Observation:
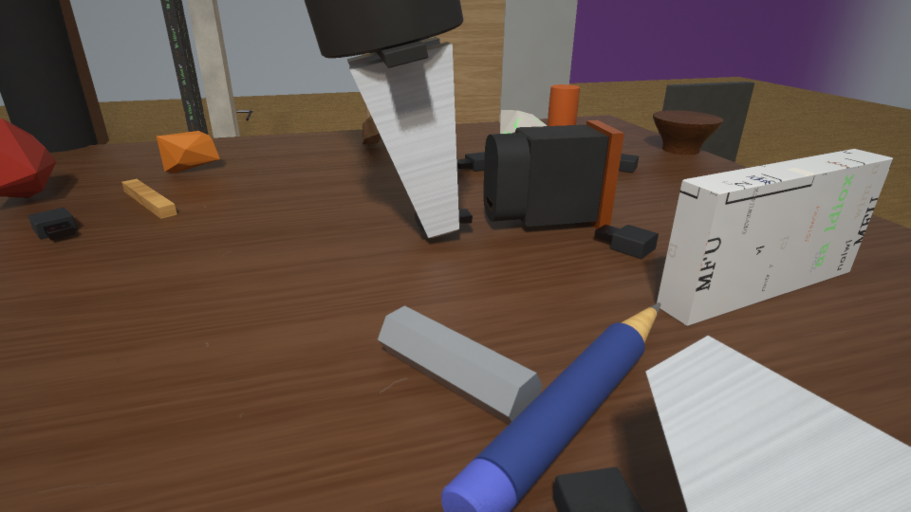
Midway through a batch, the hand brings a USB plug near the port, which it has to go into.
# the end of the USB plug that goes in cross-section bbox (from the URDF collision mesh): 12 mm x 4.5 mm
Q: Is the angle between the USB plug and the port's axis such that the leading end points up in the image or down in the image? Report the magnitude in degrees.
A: down, 2°

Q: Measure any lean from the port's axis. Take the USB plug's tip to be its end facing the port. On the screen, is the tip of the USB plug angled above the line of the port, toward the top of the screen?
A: No

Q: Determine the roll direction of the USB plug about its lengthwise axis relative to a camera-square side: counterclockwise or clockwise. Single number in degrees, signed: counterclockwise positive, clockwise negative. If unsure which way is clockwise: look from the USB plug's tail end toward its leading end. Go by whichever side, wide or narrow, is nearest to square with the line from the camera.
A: -22

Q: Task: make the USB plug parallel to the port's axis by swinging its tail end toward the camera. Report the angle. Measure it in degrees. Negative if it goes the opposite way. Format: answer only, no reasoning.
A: -3

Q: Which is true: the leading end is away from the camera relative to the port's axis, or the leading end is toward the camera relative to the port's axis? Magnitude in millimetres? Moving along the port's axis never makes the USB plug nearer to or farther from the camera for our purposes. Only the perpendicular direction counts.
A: Can't tell exactly from this view: somewhere between 5 mm toward and 5 mm away. I'd look again from closer, or from another side.

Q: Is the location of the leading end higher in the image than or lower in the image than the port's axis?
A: lower

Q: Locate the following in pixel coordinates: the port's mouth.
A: (489, 203)

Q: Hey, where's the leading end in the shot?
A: (469, 215)

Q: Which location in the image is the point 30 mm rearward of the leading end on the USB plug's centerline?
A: (418, 217)

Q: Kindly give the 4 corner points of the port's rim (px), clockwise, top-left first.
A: (486, 195), (492, 203), (492, 210), (486, 203)

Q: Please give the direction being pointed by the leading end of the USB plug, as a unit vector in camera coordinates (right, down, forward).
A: [0.97, -0.05, 0.24]

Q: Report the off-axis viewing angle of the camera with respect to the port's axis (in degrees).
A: 75°

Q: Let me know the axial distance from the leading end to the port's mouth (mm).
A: 13 mm

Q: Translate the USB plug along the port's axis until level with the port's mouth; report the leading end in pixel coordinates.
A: (491, 214)

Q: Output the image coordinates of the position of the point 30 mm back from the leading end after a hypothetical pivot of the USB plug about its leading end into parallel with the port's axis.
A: (418, 219)
